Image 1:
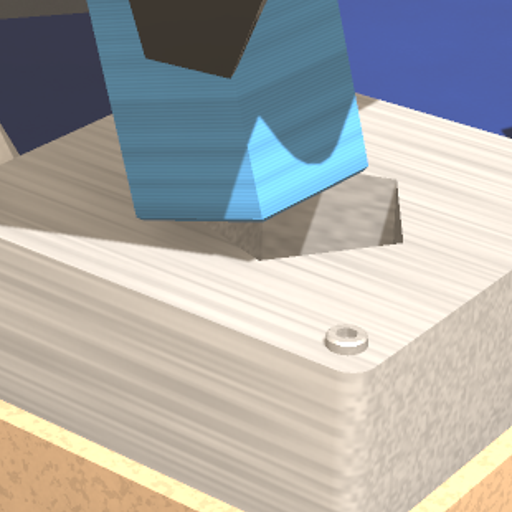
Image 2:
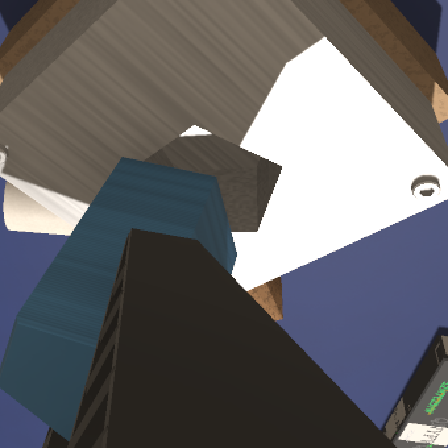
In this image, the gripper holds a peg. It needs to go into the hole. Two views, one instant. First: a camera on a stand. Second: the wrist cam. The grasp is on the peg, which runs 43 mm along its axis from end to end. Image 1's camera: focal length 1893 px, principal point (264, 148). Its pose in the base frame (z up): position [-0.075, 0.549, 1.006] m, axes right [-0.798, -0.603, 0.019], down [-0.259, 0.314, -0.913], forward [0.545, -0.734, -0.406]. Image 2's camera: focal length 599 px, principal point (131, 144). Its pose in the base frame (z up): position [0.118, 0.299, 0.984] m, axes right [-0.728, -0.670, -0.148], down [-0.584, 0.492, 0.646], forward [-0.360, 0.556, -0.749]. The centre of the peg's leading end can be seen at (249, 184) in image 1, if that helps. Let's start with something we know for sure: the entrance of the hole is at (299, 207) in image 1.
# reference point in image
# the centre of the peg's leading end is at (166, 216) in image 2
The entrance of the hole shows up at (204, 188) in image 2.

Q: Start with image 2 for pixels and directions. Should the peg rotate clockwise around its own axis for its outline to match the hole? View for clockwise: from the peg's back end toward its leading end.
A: yes
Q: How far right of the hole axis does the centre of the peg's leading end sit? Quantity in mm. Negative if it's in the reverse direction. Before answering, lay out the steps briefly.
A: Leading end at (166, 216), hole at (204, 188)
Gap along the axis ≈ 5.4 mm
Pushed straight in, it lands at (169, 197)
Its miss has a component of 34.3 px left
Scale that way ≈ 4.83 px/mm
Offset = 34.3 / 4.83 = 7.1 mm
Final answer: -7.1
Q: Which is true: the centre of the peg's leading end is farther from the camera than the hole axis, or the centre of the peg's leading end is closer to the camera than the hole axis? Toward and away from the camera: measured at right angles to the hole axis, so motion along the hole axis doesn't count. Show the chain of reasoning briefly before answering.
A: Image 2: leading end at (166, 216), hole at (204, 188)
Image 1: leading end at (249, 184), hole at (299, 207)
Let g be the gap along the axis, d the offset away from image 2's camera, and s the offset to the right in image 2
s ≈ -7.1 mm
In image 2 it looks 6.4 mm out along the axis: 0.7 g + 0.71 d + 0.03 s = 6.4
In image 1 it looks 2.8 mm out along the axis: 0.9 g - 0.43 d + 0.05 s = 2.8
Solving: g = 5.4 mm, d = 4.0 mm
Final answer: farther
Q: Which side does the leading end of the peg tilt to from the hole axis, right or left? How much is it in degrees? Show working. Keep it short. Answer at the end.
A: Leading end at (166, 216)
30 mm back along its center line: (113, 327)
If it were straight, that would be at (147, 348)
The difference has a component of 36.4 px left
At about 6.03 px/mm, that's 36.4 / 6.03 = 6.0 mm
Its back end leans asin(6.0 / 30) = 12° that way, so its leading end points right
Final answer: 12 deg right
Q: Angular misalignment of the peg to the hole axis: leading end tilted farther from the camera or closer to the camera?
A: farther
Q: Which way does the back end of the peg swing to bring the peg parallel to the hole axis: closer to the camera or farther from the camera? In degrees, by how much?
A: 7 deg farther
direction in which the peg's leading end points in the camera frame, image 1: [0.19, 0.93, 0.30]
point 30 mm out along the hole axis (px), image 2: (194, 313)
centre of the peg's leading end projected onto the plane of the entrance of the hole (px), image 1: (249, 221)
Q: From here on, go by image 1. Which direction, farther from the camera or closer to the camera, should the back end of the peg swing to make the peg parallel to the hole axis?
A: closer
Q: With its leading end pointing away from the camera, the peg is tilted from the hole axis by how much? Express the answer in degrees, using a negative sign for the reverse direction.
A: -6
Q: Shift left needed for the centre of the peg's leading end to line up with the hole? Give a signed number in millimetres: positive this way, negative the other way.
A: -6.7
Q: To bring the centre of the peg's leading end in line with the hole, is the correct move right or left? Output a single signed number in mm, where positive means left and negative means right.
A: -6.7
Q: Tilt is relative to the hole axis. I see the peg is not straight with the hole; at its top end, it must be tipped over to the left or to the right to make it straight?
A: It must be tipped to the right.
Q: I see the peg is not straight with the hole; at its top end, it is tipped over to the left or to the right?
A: It is tipped to the left.
